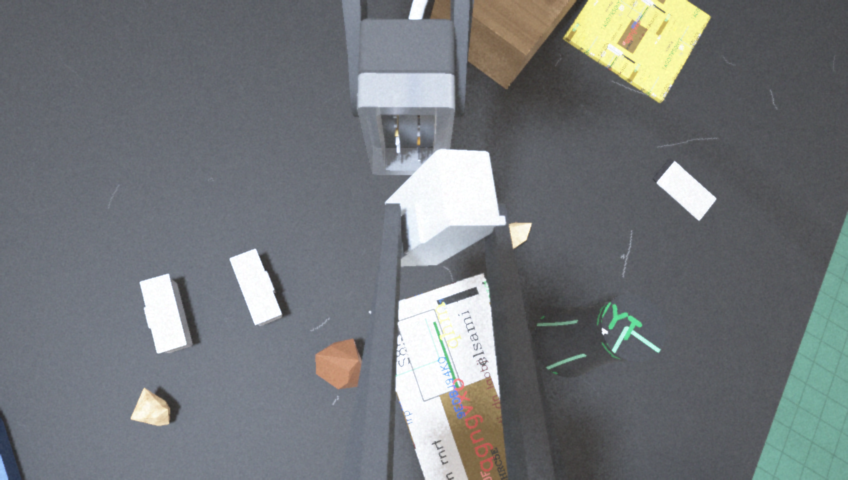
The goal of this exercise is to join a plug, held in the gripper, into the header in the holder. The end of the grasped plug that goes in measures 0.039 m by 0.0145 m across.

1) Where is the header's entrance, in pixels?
[407, 145]

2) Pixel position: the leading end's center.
[432, 179]

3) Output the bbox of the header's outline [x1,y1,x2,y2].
[375, 114, 436, 170]

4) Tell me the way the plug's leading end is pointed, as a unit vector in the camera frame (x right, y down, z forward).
[-0.13, -0.96, 0.24]

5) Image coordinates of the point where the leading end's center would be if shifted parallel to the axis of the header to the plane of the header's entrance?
[432, 145]

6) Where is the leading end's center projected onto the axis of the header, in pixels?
[407, 179]

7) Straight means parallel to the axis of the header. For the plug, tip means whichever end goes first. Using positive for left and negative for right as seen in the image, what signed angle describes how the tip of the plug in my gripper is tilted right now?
8°

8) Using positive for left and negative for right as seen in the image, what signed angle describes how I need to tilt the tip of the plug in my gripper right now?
-8°

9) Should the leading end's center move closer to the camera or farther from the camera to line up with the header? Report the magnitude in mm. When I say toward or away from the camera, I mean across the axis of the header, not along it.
0.2 mm farther

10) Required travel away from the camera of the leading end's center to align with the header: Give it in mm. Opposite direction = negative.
0.2

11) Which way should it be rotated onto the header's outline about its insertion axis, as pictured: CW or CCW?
CCW

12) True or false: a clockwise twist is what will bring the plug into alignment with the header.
False

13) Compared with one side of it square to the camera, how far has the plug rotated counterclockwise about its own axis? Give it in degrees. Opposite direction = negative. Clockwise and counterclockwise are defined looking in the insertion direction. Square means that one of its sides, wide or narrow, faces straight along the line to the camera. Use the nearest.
-27

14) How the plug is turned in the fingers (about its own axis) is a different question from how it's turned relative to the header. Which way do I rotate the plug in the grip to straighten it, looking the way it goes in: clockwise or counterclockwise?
counterclockwise

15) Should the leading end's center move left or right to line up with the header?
left

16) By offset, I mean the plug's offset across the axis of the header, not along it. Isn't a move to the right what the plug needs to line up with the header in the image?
No
